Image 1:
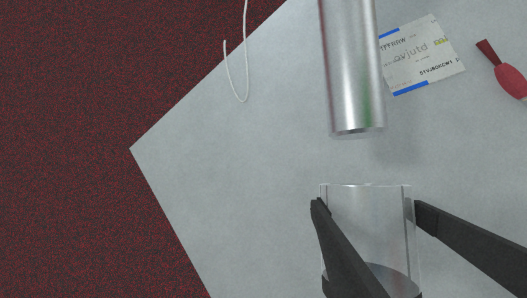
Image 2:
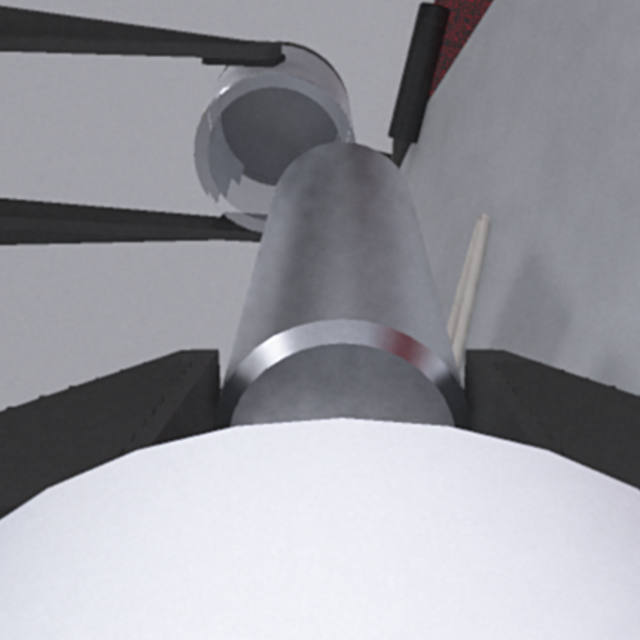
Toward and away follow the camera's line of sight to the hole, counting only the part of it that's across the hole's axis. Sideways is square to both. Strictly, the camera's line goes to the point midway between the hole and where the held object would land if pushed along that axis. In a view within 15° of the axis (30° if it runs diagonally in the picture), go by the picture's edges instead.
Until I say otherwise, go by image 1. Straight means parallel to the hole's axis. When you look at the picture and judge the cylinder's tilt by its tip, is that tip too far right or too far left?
The tip is too far right.
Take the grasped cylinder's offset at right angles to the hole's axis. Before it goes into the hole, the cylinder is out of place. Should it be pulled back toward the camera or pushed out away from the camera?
Pulled back
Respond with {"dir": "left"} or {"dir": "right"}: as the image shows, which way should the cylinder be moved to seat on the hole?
{"dir": "right"}
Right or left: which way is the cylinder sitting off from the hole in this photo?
left
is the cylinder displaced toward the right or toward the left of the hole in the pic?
toward the left
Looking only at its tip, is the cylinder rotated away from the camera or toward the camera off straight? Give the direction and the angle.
Away from the camera, 3°
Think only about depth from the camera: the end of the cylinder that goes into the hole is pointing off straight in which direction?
Away from the camera
